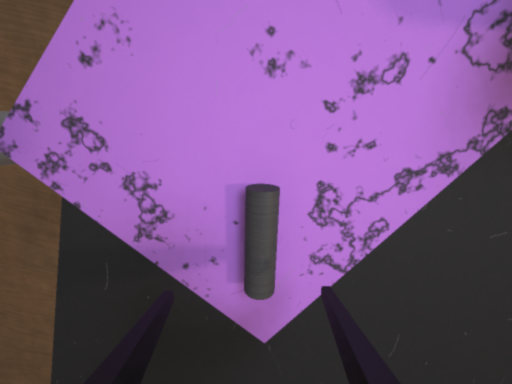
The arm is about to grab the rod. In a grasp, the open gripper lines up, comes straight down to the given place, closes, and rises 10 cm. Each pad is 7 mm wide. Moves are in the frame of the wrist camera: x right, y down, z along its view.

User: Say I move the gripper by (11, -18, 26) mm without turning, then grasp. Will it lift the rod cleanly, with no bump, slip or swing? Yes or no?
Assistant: No
